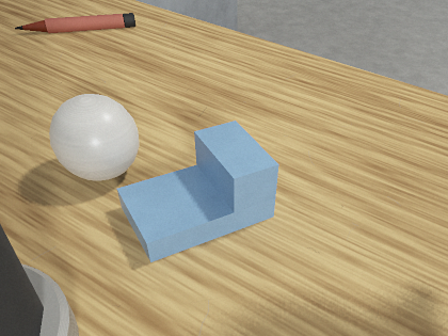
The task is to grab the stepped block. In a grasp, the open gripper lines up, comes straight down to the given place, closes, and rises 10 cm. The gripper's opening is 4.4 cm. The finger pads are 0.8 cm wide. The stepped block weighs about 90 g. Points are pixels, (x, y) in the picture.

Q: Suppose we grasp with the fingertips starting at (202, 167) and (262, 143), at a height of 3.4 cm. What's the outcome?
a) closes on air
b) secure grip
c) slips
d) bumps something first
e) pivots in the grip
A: b
